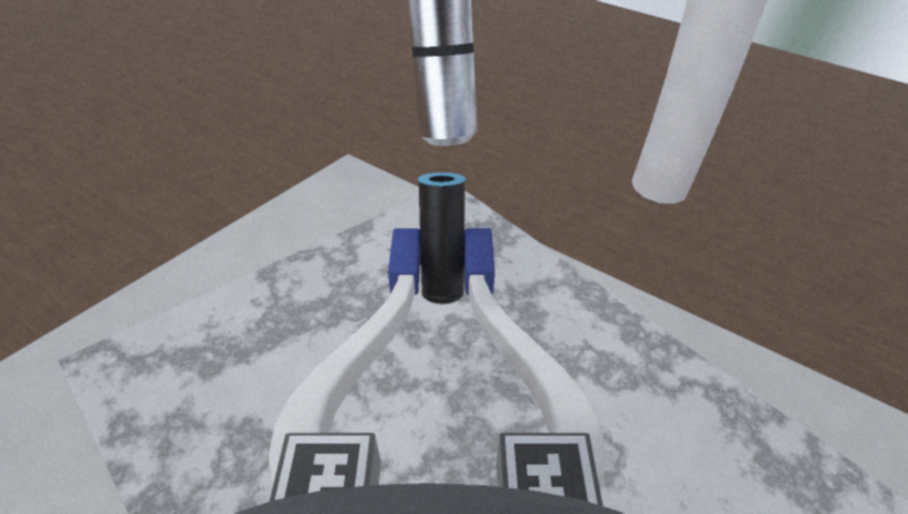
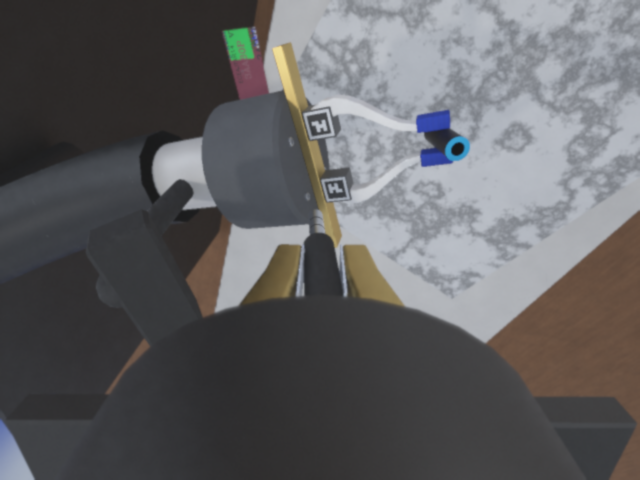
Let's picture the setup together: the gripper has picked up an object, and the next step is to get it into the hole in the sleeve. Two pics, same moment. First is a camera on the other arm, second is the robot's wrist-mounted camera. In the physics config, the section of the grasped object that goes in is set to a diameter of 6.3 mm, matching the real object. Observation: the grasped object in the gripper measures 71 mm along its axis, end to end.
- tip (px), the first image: (449, 141)
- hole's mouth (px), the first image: (441, 178)
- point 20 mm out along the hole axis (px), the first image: (440, 98)
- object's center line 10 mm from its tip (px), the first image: (442, 44)
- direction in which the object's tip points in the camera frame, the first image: [0.07, 0.91, 0.40]
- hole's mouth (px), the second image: (457, 149)
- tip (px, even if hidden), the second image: (315, 215)
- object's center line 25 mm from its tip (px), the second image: (318, 240)
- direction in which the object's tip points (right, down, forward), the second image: [-0.06, -0.44, 0.90]
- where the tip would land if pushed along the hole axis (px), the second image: (312, 193)
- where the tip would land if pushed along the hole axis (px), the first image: (449, 331)

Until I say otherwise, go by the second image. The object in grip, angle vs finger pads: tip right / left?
left

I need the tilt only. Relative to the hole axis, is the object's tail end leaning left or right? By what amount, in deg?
1° left

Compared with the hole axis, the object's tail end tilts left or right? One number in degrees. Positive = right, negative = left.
-1

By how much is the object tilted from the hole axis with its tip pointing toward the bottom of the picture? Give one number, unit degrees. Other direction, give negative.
4

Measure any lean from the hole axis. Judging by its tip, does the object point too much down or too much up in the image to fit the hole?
down

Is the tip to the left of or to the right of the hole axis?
left

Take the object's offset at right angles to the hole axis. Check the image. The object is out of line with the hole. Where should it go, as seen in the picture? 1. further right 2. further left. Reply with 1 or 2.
1

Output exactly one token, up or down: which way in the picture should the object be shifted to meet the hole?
up

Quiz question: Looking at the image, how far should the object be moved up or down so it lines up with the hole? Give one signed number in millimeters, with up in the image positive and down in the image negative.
+20.9 mm

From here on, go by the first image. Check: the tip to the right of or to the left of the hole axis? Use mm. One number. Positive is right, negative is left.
1.2
